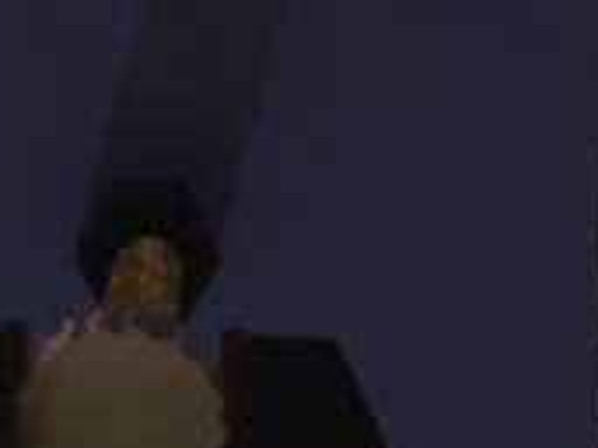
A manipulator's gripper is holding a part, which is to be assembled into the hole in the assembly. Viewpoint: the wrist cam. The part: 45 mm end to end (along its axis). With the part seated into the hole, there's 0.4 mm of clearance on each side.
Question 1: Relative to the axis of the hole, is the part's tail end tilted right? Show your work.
Tip at x=147, y=268
30 mm back along its center line: x=131, y=367
If it were straight, that would be at x=149, y=361
The difference has a component of 18.4 px left
At about 13.51 px/mm, that's 18.4 / 13.51 = 1.4 mm
Its tail end leans asin(1.4 / 30) = 3° that way, so its tip points right
Final answer: No
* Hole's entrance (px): x=148, y=264
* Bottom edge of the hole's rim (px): x=147, y=299
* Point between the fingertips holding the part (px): x=123, y=370
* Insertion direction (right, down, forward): [0.02, -0.08, 1.00]
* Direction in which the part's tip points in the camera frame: [0.06, -0.10, 0.99]
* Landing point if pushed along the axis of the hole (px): x=147, y=251
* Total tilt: 3°
